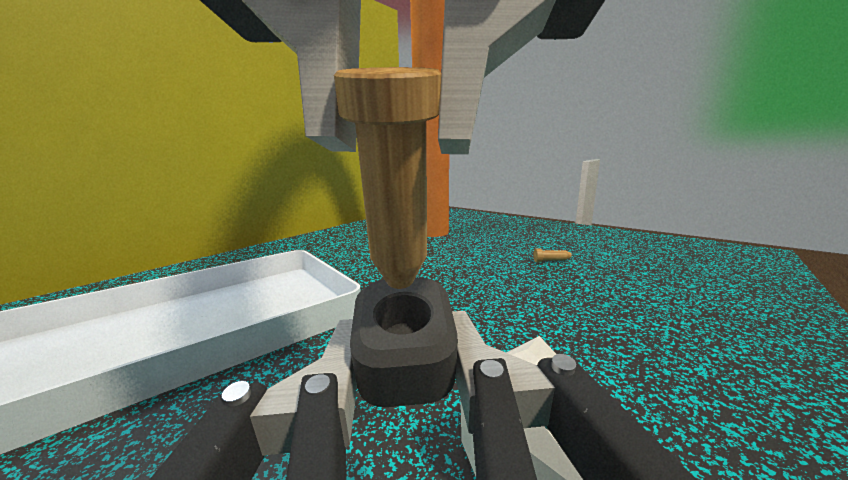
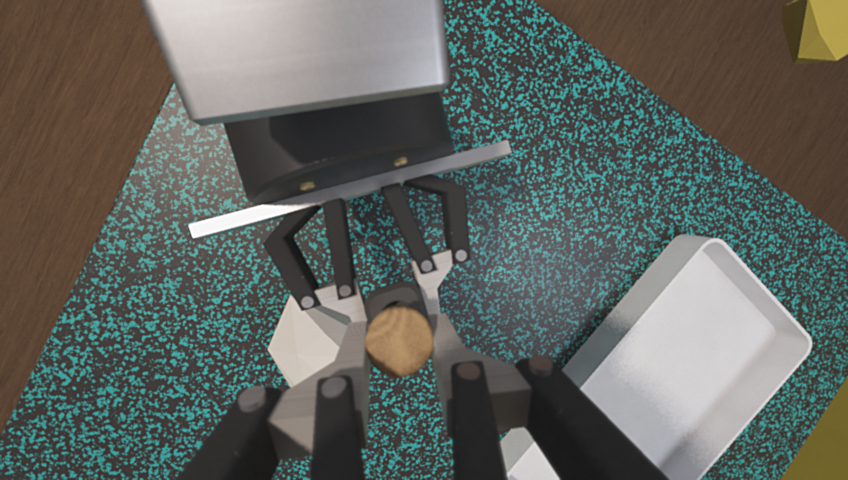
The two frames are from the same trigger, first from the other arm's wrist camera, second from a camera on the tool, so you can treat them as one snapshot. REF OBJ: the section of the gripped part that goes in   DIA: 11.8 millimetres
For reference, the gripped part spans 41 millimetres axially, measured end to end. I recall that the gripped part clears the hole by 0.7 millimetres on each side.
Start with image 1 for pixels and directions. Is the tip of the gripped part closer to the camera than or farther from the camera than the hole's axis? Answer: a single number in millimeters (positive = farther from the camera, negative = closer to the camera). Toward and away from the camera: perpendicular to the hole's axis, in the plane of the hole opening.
-1
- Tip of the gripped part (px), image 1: (400,280)
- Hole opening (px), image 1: (403,311)
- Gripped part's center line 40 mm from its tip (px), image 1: (388,75)
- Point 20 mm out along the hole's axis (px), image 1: (399,238)
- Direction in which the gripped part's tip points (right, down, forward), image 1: [0.01, 0.86, 0.51]
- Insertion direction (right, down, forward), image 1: [0.01, 0.86, 0.51]
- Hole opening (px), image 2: (397,317)
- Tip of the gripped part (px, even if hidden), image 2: (398,319)
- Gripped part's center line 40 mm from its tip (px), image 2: (399,342)
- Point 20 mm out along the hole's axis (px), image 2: (398,325)
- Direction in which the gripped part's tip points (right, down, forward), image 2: [-0.09, 0.11, 0.99]
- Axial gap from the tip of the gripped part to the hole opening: 10 mm
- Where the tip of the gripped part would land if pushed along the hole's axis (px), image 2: (398,316)
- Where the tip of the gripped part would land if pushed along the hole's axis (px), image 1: (402,313)
